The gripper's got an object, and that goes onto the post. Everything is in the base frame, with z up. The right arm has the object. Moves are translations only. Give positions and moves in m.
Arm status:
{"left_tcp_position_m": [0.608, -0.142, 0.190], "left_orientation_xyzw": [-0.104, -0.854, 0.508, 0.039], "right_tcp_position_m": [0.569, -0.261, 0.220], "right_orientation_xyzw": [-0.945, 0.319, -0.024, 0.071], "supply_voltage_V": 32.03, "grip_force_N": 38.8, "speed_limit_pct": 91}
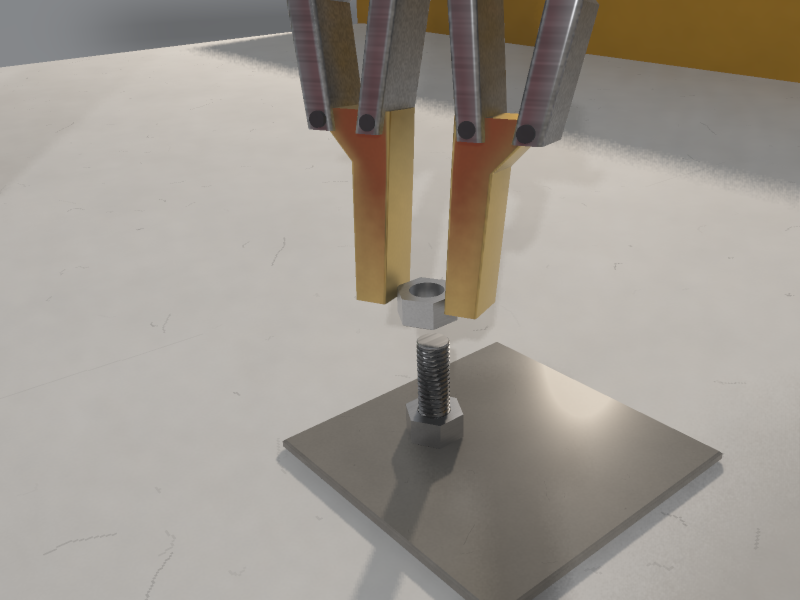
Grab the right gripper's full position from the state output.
[0.569, -0.261, 0.220]
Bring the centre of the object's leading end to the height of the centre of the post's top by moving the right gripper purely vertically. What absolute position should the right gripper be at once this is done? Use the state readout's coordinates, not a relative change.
[0.569, -0.261, 0.214]
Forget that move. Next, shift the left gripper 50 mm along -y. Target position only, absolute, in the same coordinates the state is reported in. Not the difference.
[0.608, -0.192, 0.190]
